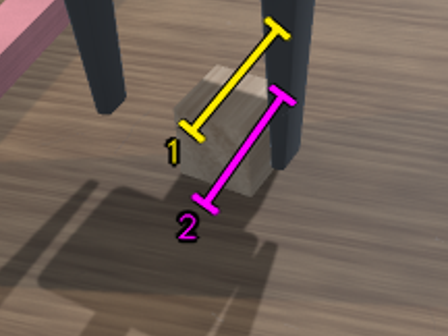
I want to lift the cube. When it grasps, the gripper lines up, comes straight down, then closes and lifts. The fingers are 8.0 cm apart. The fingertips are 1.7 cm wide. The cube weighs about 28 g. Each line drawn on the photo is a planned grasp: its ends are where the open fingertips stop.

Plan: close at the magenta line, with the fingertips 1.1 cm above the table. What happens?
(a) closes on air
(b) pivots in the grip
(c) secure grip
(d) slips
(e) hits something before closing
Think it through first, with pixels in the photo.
Open fingertips: [205, 204] and [282, 95]
Way in: clear.
The fingers overlap it by 2.5 cm from their tips.
Width at the pads: 3.6 cm
Once gripped, the pads press on it about 5° from head-on.
Weight: about 28 g
Center of mass: [233, 129], 0.6 cm horizontally from the middle of where it's gripped
The pads can hold that.
Answer: c
